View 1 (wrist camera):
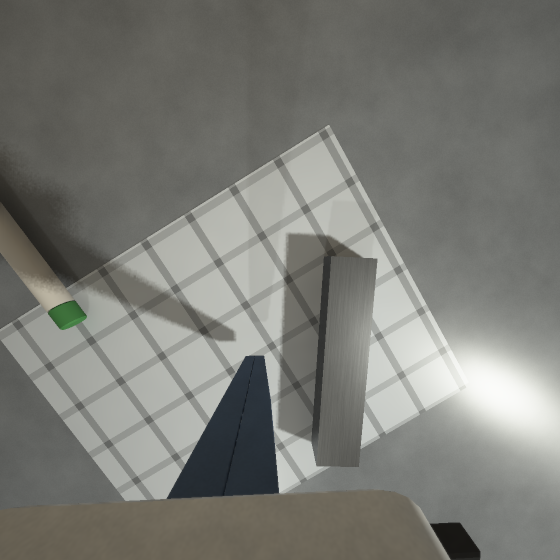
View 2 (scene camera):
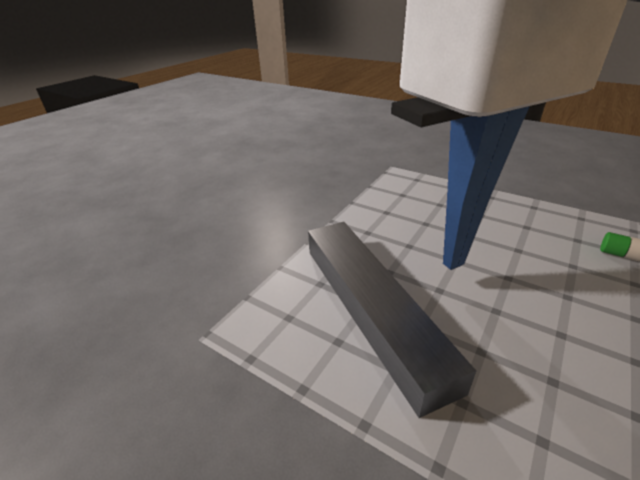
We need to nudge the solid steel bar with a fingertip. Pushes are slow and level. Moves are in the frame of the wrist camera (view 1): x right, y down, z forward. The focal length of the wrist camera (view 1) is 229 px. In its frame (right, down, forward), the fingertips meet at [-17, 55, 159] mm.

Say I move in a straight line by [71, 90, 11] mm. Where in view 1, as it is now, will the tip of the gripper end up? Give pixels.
[352, 475]

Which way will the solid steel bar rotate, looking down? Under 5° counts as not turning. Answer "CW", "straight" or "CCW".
CCW

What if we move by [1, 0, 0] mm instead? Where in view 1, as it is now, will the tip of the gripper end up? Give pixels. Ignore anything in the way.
[256, 359]

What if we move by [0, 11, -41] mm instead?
[246, 408]
